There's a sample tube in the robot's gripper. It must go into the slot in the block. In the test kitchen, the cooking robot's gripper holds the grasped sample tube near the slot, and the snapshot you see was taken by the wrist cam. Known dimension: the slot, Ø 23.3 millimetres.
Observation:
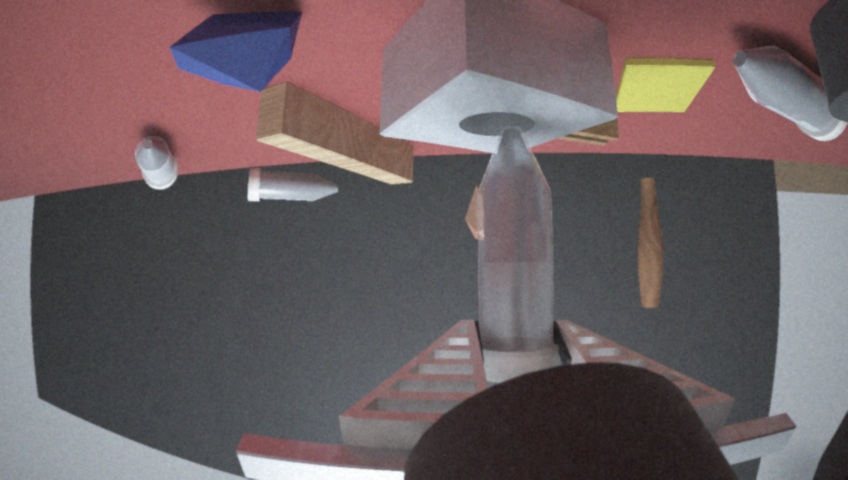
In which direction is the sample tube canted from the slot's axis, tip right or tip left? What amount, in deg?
1° left

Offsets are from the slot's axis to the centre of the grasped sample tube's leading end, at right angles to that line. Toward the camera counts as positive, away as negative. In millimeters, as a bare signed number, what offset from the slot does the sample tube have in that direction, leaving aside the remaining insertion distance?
2

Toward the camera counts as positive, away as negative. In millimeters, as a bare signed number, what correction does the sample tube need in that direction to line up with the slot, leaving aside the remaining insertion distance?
-2

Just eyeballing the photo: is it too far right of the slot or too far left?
It's too far right.

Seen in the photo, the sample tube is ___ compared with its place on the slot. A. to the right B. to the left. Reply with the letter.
A
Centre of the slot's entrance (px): (496, 125)
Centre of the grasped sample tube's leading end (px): (511, 128)
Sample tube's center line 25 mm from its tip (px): (514, 210)
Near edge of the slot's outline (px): (495, 112)
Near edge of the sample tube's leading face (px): (511, 125)
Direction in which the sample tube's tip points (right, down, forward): [-0.01, -1.00, 0.06]
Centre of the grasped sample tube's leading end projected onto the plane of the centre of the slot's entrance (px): (511, 123)
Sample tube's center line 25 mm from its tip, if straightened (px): (513, 210)
